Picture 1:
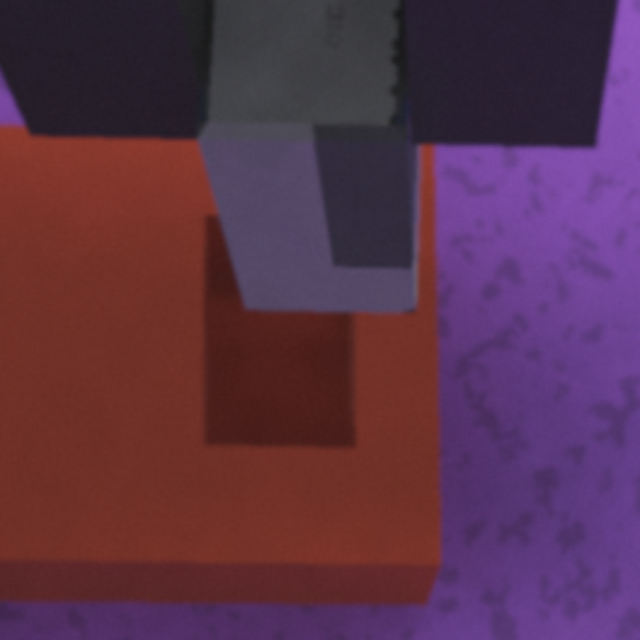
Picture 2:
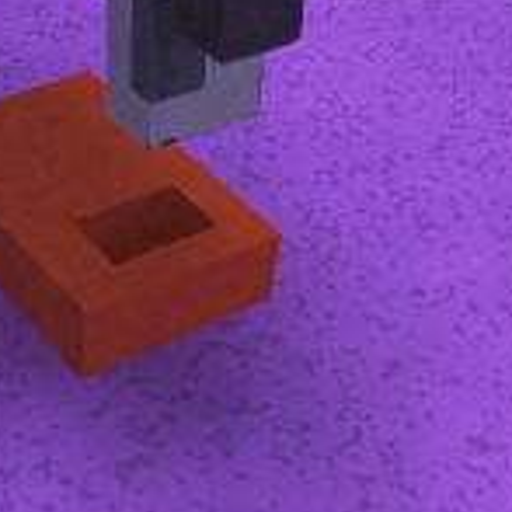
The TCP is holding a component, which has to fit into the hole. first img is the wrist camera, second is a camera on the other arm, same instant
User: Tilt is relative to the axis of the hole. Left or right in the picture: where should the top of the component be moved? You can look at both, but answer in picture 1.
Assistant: Right
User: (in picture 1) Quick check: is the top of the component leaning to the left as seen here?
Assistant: Yes.
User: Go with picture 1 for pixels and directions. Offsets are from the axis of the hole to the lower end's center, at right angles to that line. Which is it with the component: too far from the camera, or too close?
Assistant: Too far from the camera, 1.9 mm.
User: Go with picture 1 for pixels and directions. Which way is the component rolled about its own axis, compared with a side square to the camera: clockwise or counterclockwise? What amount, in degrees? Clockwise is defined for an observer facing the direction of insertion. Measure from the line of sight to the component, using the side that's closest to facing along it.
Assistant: clockwise, 9 deg
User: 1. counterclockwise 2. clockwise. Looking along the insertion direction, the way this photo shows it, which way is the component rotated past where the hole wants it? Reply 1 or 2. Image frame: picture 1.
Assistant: 2
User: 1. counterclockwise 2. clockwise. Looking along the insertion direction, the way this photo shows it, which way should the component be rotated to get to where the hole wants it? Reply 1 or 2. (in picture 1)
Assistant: 1
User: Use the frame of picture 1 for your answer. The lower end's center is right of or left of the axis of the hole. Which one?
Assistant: right
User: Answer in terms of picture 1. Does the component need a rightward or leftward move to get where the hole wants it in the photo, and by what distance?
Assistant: Leftward, 3.6 mm
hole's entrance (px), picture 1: (279, 330)
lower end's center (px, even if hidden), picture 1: (336, 186)
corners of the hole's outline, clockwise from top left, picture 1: (204, 214), (354, 219), (355, 448), (201, 445)
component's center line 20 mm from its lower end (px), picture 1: (312, 11)
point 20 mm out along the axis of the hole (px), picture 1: (281, 210)
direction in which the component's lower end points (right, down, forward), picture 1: [0.00, 0.19, 0.98]
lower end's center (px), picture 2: (182, 118)
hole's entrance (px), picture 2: (144, 223)
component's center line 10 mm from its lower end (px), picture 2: (185, 52)
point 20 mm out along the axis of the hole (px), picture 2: (156, 110)
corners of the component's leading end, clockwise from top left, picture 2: (111, 119), (211, 89), (252, 117), (150, 149)
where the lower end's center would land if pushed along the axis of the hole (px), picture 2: (168, 233)
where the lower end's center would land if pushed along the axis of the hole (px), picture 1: (327, 310)
